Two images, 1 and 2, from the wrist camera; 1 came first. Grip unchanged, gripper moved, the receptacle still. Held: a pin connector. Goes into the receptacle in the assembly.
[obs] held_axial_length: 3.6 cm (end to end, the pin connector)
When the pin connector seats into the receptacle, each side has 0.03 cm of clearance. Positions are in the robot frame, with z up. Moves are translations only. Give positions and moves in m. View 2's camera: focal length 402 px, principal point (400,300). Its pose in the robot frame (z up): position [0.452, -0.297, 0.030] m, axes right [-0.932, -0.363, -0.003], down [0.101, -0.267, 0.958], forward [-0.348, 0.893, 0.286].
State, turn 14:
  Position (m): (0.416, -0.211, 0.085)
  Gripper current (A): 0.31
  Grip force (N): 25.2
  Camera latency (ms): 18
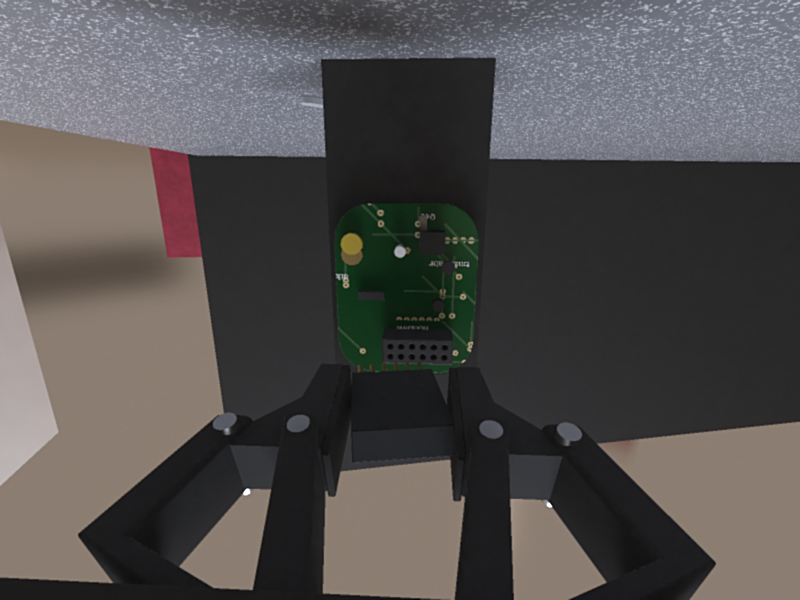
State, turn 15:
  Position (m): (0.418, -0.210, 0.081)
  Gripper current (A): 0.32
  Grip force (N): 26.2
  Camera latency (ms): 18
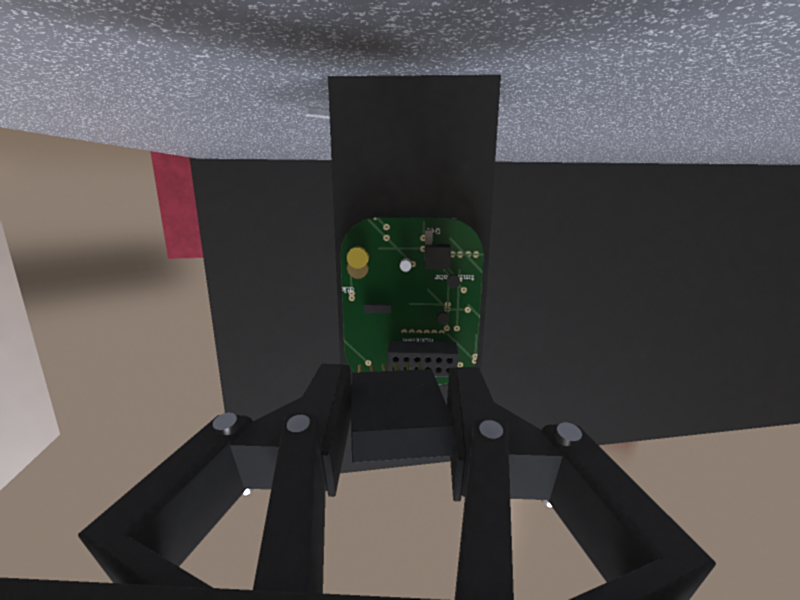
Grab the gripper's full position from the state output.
(0.418, -0.210, 0.081)

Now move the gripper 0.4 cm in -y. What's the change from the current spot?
(0.000, -0.004, 0.000)

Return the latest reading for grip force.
26.2 N

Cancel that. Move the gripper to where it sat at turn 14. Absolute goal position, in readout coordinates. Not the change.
(0.416, -0.211, 0.085)
